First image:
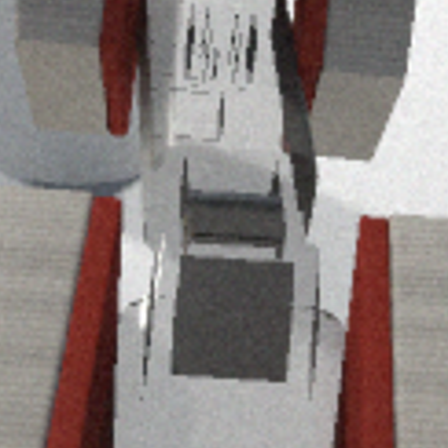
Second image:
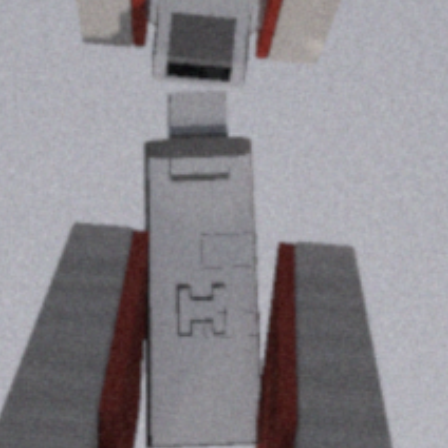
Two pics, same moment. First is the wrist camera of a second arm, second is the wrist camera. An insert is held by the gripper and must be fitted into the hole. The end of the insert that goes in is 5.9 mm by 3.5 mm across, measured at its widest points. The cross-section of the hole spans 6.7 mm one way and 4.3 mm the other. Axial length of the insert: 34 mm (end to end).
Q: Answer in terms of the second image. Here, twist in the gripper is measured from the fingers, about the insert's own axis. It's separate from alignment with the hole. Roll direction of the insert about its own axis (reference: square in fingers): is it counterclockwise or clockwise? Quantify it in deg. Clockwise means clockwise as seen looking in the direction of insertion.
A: counterclockwise, 2°
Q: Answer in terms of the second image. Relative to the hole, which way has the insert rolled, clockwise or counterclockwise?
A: counterclockwise
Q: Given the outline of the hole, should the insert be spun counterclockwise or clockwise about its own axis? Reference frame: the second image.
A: clockwise
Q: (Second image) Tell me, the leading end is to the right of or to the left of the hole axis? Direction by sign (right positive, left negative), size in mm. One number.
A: 0
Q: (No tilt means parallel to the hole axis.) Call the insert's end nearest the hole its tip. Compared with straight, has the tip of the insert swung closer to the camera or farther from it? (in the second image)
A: closer
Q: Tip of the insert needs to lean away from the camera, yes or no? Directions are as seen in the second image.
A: Yes
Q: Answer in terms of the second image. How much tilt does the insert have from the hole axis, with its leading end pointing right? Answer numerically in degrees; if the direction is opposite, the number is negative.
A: -7
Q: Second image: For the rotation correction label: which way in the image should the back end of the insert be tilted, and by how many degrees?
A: Left, 7°
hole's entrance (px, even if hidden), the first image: (235, 286)
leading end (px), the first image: (236, 257)
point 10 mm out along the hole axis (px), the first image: (243, 183)
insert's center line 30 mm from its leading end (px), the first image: (210, 16)
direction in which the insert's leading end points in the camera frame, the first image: [0.11, 0.42, -0.90]
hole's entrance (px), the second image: (198, 72)
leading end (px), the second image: (197, 95)
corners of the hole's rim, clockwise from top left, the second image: (166, 61), (232, 67), (229, 82), (166, 76)
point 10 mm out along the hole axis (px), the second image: (189, 164)
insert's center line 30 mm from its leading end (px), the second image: (204, 401)
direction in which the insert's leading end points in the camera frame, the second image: [-0.04, -0.94, 0.33]
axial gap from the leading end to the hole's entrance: 3 mm
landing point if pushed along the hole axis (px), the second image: (199, 72)
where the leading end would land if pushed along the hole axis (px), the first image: (233, 286)
